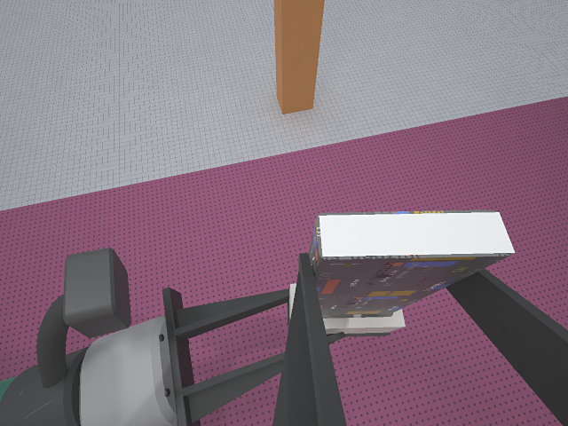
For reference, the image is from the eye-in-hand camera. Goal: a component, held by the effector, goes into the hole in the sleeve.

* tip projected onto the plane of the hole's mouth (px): (343, 304)
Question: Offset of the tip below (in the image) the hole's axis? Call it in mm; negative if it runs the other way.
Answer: -0.3
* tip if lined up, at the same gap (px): (348, 302)
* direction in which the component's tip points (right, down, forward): [-0.01, 0.46, 0.89]
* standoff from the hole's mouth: 8.5 mm
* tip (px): (345, 301)
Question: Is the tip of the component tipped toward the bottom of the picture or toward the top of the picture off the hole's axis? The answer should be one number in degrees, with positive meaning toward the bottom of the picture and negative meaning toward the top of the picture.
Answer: 0
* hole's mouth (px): (346, 304)
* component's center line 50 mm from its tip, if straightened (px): (366, 281)
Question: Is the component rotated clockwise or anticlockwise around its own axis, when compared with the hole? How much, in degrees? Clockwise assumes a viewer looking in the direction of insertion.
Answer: 0°
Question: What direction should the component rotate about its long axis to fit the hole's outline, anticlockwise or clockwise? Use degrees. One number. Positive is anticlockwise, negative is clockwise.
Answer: 0
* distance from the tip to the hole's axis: 1.8 mm
